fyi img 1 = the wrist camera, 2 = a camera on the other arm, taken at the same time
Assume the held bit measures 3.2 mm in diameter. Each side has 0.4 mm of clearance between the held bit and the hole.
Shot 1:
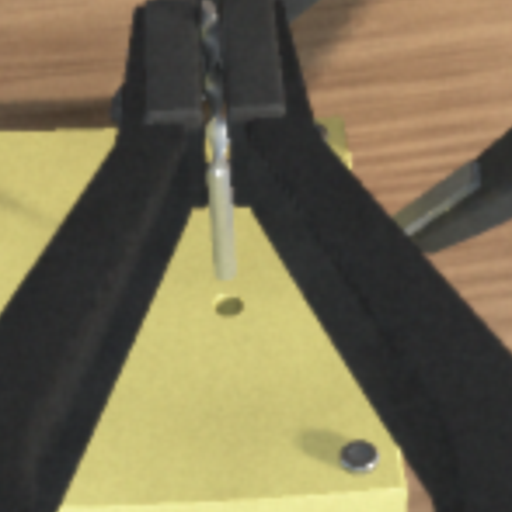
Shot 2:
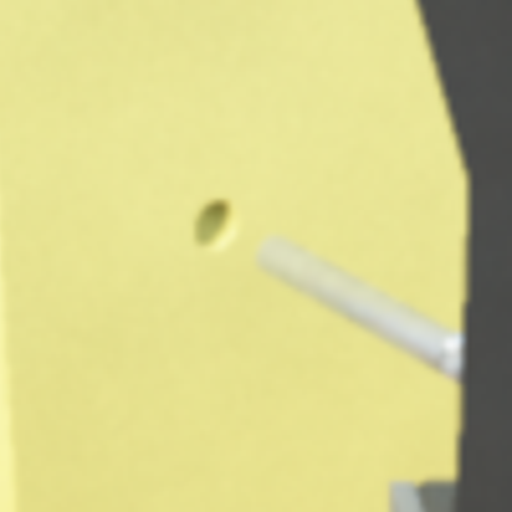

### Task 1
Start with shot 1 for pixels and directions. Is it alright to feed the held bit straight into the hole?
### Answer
Yes. It's lined up and straight, so guide it straight in.
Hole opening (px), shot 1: x=228, y=305
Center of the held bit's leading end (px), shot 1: x=225, y=274
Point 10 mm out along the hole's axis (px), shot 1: x=225, y=259
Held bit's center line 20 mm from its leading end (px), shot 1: x=218, y=173
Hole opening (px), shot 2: x=216, y=225
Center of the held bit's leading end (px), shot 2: x=270, y=252
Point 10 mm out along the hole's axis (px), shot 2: x=291, y=268
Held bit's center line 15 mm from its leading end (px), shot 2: x=395, y=323
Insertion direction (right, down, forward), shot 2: [-0.59, -0.45, 0.68]
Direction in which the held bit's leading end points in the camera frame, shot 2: [-0.59, -0.45, 0.68]
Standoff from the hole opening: 7 mm
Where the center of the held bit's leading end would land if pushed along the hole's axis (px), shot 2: x=217, y=222
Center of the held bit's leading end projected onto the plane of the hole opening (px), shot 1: x=227, y=306
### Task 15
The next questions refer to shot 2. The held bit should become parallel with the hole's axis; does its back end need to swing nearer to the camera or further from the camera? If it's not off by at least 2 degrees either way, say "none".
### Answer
none
